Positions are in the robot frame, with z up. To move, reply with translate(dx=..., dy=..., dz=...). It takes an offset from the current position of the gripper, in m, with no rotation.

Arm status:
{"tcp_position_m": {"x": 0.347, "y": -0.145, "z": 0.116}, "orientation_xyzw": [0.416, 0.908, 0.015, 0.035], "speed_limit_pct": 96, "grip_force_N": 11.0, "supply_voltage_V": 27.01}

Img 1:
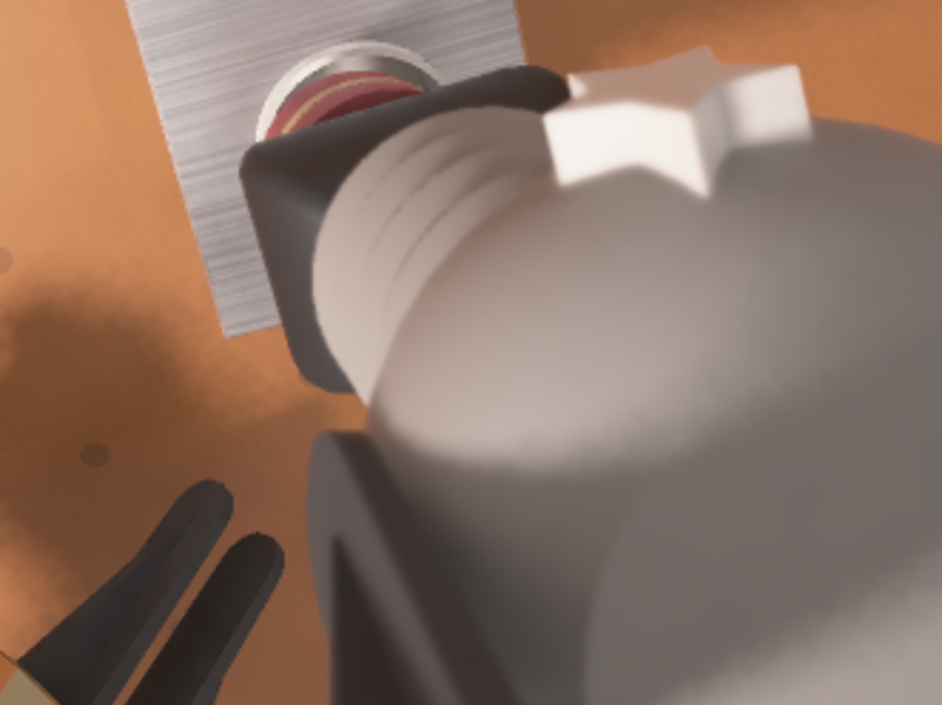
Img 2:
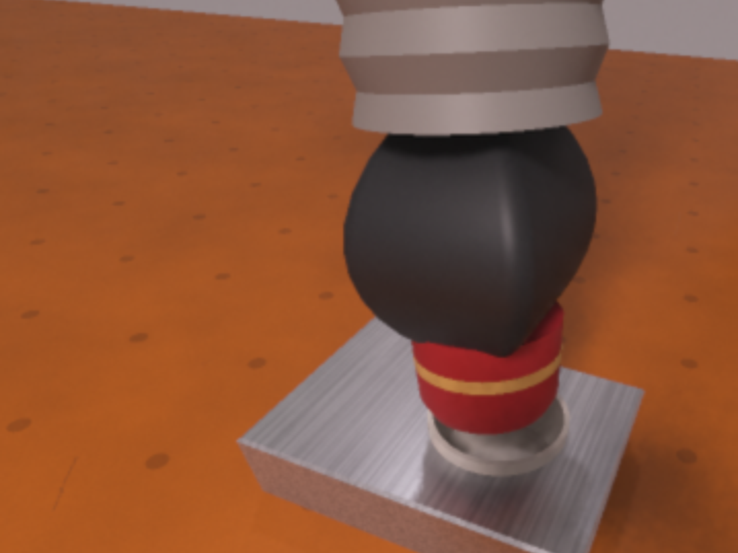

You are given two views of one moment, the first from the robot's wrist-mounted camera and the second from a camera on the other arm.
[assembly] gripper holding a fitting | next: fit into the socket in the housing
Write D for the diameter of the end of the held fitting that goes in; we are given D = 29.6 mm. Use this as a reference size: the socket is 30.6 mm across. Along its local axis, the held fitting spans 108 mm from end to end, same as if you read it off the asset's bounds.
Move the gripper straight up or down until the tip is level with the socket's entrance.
translate(dx=0.000, dy=0.000, dz=-0.007)
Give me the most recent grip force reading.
11.0 N
